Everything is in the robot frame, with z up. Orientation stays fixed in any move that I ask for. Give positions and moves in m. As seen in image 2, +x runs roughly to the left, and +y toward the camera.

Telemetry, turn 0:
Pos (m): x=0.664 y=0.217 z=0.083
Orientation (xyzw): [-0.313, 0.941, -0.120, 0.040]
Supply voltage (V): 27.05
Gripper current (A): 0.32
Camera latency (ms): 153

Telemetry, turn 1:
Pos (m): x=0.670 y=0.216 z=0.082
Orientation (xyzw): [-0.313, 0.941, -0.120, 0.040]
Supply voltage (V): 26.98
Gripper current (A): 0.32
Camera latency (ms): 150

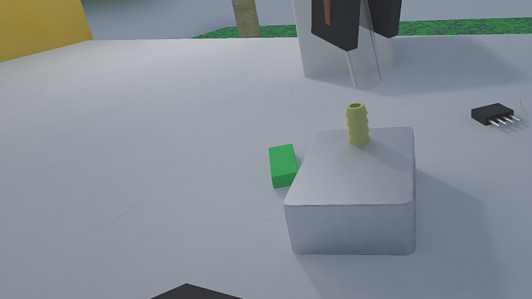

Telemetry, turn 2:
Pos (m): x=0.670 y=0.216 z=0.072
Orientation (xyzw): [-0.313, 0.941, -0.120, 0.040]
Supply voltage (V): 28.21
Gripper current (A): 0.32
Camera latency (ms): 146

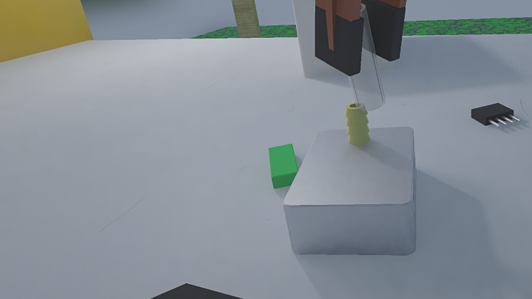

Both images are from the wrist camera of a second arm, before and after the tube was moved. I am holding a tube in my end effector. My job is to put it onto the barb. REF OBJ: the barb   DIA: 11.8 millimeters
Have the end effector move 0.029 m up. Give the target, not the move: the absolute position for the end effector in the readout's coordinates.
x=0.670 y=0.216 z=0.101

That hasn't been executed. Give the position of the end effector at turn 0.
x=0.664 y=0.217 z=0.083
